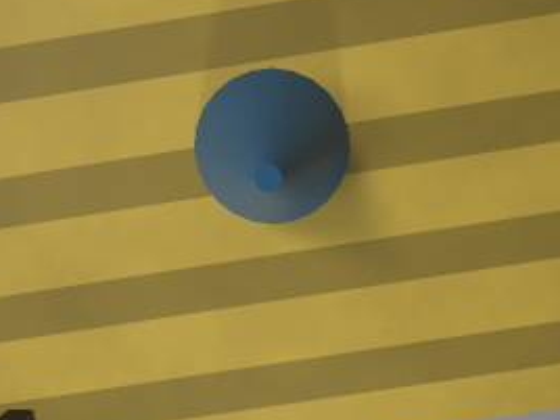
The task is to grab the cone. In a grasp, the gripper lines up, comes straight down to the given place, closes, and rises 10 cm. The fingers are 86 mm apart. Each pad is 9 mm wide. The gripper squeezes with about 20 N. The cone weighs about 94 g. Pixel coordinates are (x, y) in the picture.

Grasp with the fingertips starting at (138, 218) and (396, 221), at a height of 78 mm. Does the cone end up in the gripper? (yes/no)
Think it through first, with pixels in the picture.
Way in: clear.
Between the pads: nothing. They close 15 mm short of it.
Answer: no
